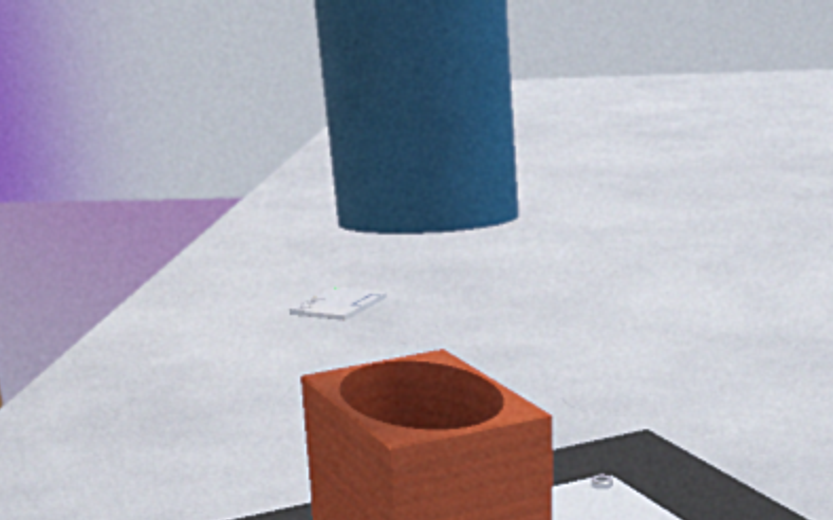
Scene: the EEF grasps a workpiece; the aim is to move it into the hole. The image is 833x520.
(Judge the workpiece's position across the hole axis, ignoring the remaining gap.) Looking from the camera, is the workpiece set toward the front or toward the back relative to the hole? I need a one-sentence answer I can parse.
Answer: It is set toward the front.
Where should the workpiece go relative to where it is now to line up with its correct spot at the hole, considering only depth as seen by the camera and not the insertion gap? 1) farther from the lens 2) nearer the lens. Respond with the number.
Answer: 1
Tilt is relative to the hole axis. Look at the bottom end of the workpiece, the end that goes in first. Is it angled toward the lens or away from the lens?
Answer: toward
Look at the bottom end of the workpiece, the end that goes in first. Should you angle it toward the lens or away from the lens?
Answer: away
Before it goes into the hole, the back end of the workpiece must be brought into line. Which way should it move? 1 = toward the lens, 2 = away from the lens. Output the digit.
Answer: 1
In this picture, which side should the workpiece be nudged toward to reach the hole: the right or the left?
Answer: It should be nudged toward the left.
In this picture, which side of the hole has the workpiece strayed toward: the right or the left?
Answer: It has strayed toward the right.
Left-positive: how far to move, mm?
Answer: 2 mm
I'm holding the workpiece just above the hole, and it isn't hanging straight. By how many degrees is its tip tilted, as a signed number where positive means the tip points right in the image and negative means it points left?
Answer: 3°
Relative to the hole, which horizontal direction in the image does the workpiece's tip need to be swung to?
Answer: Left
